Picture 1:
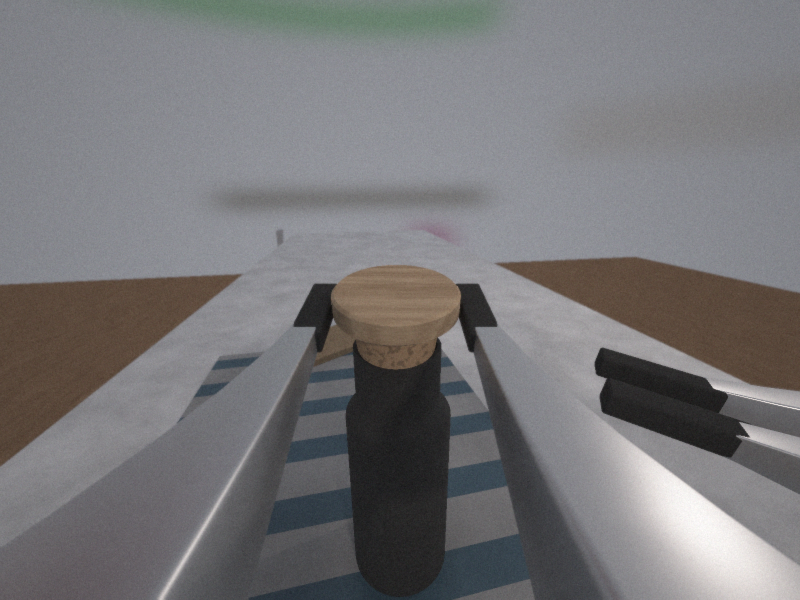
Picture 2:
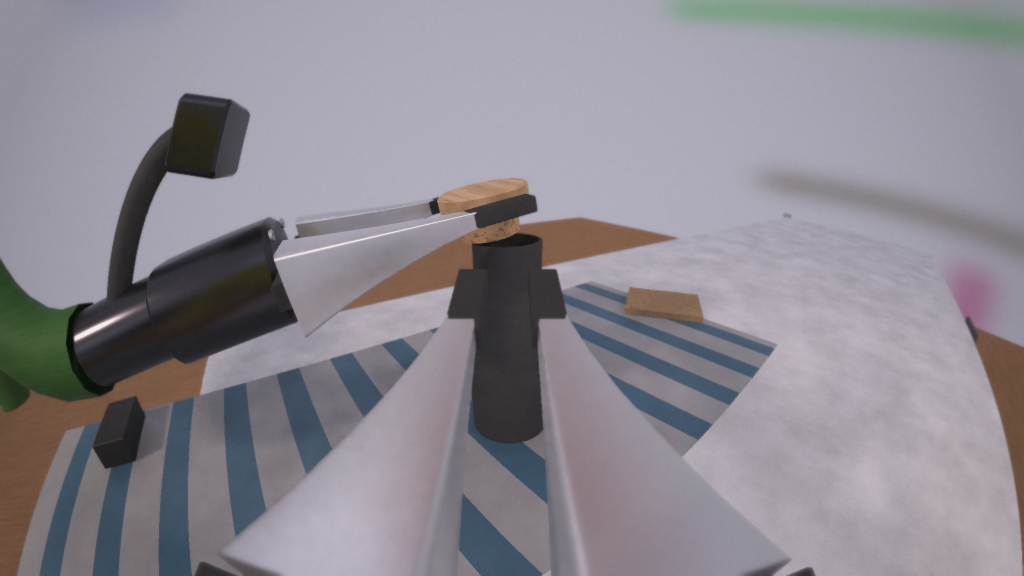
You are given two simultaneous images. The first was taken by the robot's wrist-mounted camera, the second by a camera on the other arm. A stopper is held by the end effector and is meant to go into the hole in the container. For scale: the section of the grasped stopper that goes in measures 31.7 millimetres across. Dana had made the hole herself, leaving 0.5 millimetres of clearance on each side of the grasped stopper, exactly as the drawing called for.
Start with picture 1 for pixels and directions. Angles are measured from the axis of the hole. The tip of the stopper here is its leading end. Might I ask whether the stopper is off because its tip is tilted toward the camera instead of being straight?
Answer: No
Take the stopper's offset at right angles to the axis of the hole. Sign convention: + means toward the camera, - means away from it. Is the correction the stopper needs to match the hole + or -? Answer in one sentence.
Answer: The correction is -.
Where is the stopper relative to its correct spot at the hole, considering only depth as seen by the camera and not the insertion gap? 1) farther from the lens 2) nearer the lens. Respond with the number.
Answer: 2
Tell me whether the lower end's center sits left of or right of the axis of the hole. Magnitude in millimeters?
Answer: 0.3 mm left
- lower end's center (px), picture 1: [396, 343]
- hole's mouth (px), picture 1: [397, 343]
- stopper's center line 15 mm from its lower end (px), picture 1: [396, 309]
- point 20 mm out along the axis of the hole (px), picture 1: [396, 296]
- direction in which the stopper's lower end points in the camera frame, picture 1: [0.00, 0.88, 0.48]
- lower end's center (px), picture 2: [490, 233]
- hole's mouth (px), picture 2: [507, 239]
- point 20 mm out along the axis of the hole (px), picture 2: [506, 200]
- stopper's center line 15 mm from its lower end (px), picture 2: [485, 204]
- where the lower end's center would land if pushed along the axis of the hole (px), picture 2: [491, 241]
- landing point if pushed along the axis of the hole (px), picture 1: [396, 353]
